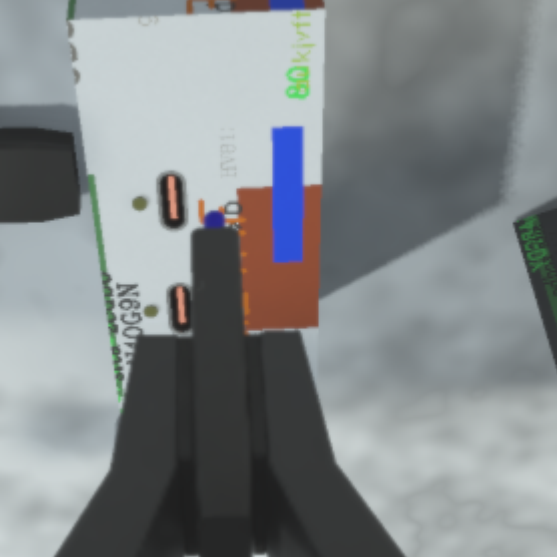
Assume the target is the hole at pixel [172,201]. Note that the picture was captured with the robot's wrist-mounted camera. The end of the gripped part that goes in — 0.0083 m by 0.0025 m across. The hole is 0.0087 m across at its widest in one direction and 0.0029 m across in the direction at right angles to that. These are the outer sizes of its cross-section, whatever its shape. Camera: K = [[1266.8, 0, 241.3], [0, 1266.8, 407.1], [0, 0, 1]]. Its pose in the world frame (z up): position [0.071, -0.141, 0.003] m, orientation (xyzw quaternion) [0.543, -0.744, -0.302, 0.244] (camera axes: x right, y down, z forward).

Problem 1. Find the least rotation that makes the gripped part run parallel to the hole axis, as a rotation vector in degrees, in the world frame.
[0, 0, 0]
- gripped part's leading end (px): (215, 238)
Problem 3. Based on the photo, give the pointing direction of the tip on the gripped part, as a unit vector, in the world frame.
[0.00, 0.00, -1.00]
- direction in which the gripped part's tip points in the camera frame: [-0.04, -0.71, 0.70]
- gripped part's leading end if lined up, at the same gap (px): (172, 288)
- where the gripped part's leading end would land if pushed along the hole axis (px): (212, 151)
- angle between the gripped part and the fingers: 0.0°
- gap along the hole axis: 17.4 mm
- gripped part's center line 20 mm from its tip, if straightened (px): (219, 357)
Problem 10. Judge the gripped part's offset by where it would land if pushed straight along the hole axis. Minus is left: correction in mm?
-5.2 mm
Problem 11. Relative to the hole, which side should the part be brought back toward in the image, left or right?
Left
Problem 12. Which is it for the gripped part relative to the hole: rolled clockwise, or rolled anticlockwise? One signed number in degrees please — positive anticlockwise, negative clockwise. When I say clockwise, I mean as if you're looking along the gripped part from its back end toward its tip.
-0.9
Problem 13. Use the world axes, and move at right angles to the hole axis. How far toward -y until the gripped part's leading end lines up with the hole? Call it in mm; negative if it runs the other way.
-7.2
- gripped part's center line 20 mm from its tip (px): (219, 357)
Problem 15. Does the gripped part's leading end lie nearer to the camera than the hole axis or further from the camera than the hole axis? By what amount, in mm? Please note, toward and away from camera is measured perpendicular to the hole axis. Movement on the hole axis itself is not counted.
7.6 mm nearer
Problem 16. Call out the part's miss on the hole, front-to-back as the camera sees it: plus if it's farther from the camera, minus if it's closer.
-7.6 mm
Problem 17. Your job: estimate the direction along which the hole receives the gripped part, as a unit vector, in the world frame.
[0.00, 0.00, -1.00]
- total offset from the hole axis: 9.1 mm
